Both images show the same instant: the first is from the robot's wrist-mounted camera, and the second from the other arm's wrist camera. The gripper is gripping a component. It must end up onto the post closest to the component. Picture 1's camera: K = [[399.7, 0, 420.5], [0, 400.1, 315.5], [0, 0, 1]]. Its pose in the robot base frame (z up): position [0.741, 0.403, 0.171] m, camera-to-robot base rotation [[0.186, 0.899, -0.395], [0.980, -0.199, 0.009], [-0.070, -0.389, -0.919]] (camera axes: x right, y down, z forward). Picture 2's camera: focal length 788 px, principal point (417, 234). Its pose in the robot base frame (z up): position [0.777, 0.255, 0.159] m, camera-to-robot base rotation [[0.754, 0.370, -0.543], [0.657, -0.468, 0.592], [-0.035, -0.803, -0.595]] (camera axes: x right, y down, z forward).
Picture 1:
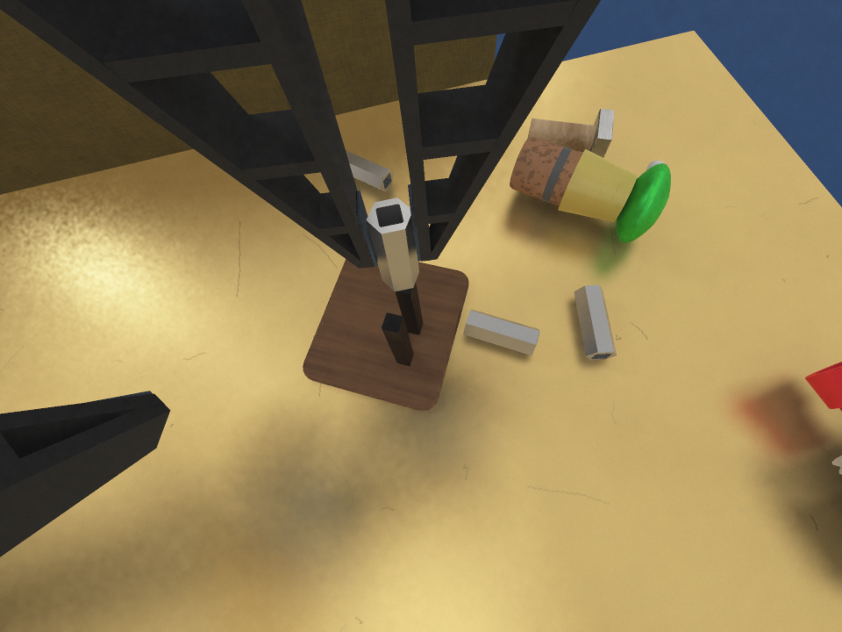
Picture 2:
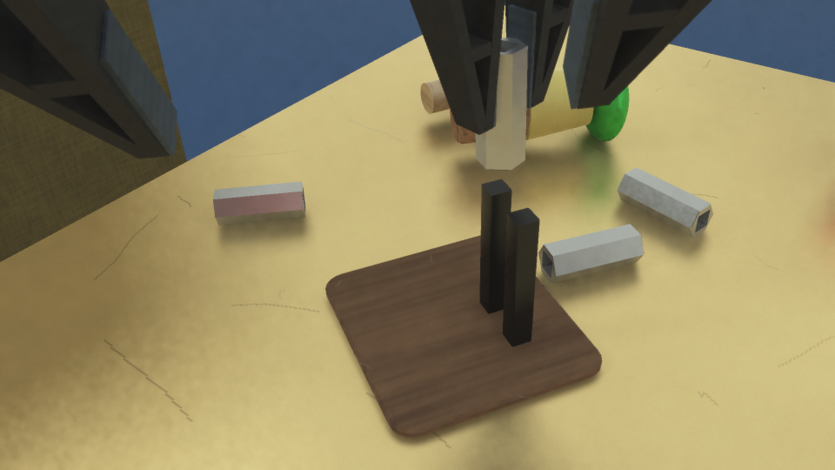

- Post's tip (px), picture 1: (405, 284)
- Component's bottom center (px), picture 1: (400, 276)
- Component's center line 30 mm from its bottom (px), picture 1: (390, 217)
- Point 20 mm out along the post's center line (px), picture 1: (398, 255)
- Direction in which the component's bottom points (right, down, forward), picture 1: [0.05, 0.44, 0.90]
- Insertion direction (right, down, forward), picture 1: [0.07, 0.39, 0.92]
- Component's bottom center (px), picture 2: (500, 160)
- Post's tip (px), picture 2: (496, 187)
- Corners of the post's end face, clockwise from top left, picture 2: (480, 184), (501, 178), (512, 190), (491, 196)
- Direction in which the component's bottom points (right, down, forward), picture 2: [0.06, 0.83, 0.55]
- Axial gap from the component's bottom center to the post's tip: 9.3 mm
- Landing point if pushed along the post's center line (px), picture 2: (499, 190)
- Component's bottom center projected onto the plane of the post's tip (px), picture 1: (403, 288)
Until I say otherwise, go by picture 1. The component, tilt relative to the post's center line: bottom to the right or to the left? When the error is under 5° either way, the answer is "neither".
neither
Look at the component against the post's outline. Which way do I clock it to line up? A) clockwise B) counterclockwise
A
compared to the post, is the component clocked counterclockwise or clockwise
counterclockwise
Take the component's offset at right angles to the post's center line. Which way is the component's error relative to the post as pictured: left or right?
Left
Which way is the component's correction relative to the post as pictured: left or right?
Right
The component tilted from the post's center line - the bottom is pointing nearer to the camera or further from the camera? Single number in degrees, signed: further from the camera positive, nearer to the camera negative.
-3
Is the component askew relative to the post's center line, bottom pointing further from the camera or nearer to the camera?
Nearer
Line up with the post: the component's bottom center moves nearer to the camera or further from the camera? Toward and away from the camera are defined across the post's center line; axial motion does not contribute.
Further
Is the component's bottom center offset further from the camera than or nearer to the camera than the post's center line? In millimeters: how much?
Nearer, 1.4 mm
